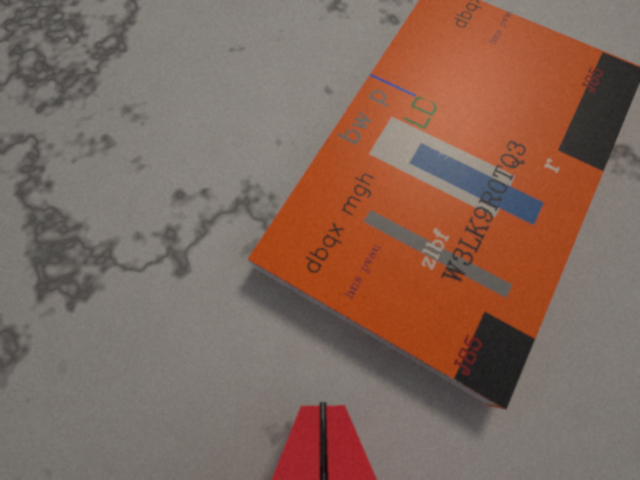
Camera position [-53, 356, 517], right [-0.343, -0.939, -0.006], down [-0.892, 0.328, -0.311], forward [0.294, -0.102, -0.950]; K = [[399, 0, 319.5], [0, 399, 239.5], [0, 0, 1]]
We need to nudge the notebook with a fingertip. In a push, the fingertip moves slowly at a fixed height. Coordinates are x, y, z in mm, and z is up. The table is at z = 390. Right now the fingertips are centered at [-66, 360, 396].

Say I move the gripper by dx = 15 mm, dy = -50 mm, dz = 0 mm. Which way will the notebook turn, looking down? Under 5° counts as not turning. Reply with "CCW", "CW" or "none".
CCW

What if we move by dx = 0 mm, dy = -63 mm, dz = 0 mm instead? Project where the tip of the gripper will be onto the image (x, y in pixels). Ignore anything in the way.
[525, 341]

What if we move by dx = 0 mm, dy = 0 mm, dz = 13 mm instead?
[323, 428]

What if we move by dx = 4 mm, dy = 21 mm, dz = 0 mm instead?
[248, 436]
